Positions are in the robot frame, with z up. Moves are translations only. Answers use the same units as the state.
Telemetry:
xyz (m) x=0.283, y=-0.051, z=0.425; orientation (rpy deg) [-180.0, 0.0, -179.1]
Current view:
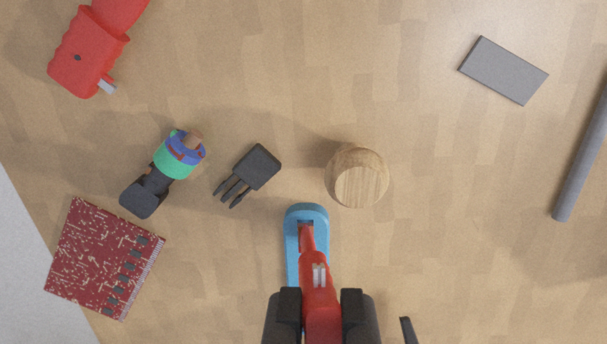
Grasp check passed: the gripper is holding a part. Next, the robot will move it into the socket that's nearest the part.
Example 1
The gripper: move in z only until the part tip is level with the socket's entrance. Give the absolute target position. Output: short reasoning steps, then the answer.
Now at x=0.283, y=-0.051, z=0.425
Move by x=0.000, y=0.000, z=-0.002
x: 0.283 + 0.000 = 0.283
y: -0.051 + 0.000 = -0.051
z: 0.425 - 0.002 = 0.423
Answer: x=0.283, y=-0.051, z=0.423
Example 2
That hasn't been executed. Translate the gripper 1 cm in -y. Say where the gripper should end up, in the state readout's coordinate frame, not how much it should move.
x=0.283, y=-0.061, z=0.425
